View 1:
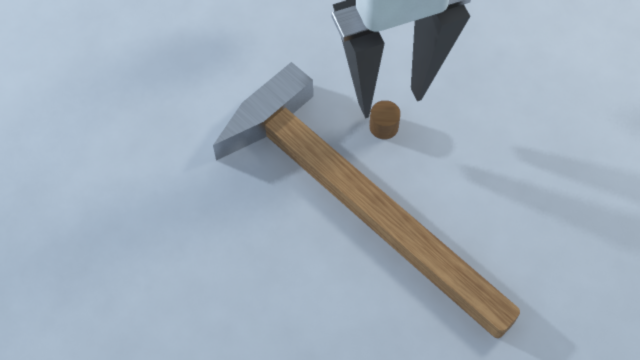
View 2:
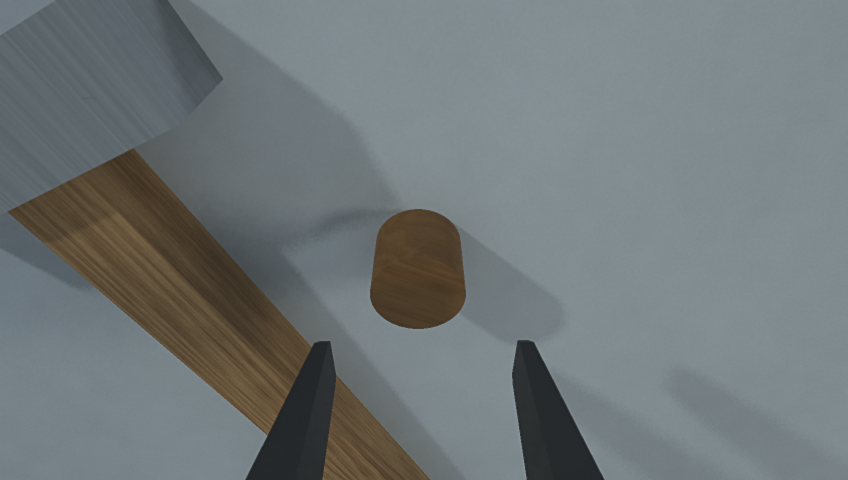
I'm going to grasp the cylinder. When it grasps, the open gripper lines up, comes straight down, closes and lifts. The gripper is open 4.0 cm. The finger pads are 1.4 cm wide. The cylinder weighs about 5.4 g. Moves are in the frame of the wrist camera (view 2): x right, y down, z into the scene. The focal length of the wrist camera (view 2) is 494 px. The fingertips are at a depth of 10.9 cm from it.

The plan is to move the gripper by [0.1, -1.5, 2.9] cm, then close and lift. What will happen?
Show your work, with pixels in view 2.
Open fingertips: [356, 279] and [499, 278]
Their height above the table: 0.5 cm
Way in: clear.
The fingers overlap it by 1.5 cm from their tips.
Width at the pads: 2.2 cm
Once gripped, the pads press on it head-on.
Weight: about 5.4 g
Center of mass: [418, 268], 0.7 cm horizontally from the middle of where it's gripped
The pads can hold that.
Answer: It's held firmly, and lifts cleanly.
